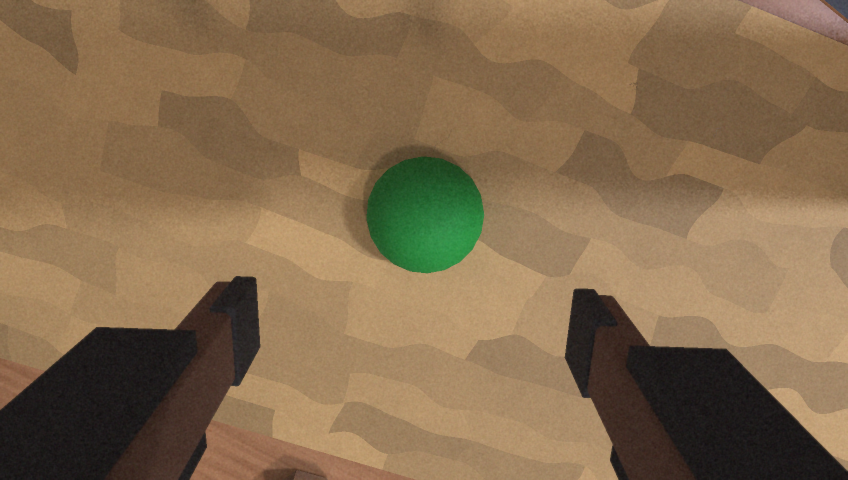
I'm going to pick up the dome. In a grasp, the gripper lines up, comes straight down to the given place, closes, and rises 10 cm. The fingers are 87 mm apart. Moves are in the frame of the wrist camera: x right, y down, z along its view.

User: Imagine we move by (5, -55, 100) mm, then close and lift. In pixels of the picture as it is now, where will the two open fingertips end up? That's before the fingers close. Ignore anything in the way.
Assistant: (332, 163) and (524, 170)

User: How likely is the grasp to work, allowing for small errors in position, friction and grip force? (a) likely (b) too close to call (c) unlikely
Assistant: c

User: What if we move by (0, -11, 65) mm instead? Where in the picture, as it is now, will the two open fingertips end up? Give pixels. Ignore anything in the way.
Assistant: (306, 263) and (527, 271)

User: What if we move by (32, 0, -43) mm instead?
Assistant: (355, 339) and (774, 354)

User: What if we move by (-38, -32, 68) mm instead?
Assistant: (211, 210) and (430, 218)

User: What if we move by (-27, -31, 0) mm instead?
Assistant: (162, 202) and (472, 213)

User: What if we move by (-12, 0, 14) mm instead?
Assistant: (231, 307) and (517, 317)

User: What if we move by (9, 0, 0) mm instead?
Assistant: (290, 313) and (600, 324)

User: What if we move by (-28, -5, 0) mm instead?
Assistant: (157, 294) and (467, 305)
